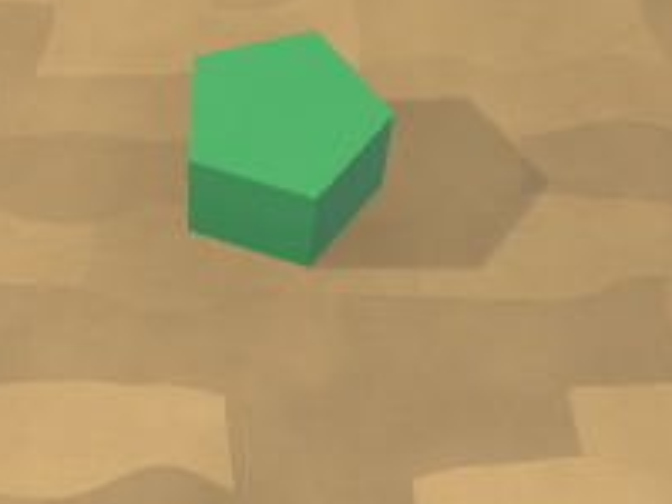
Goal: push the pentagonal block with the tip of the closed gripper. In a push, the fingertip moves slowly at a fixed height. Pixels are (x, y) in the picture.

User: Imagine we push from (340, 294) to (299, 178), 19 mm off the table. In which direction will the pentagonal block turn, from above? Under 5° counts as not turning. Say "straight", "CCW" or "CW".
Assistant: straight
